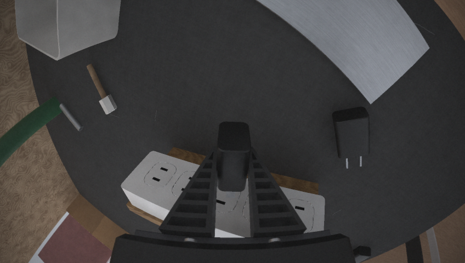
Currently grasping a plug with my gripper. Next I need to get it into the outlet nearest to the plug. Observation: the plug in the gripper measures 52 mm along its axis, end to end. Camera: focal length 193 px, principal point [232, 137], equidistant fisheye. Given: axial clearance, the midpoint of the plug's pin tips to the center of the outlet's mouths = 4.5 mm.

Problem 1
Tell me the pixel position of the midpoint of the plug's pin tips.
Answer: [230, 190]
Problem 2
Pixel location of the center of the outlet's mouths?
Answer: [223, 195]
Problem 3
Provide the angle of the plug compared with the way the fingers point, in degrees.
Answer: 93°
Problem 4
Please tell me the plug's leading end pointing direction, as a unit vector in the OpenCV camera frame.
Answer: [-0.05, 0.79, 0.61]
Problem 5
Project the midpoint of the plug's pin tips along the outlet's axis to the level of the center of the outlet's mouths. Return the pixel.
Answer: [230, 193]
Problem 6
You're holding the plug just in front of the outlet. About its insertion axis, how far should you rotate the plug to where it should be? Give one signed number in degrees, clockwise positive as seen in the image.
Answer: +19°
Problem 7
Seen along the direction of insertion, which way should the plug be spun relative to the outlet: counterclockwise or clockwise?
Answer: It should be spun clockwise.
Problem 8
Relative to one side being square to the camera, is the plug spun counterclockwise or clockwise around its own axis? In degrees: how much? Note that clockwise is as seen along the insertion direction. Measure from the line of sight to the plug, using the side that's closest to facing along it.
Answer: Counterclockwise, 3°
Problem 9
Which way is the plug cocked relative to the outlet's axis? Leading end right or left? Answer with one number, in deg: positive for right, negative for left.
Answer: -1
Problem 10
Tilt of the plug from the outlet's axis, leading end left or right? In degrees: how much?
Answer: Left, 1°
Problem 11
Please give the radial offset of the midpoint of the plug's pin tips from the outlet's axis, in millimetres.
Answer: 5.7 mm
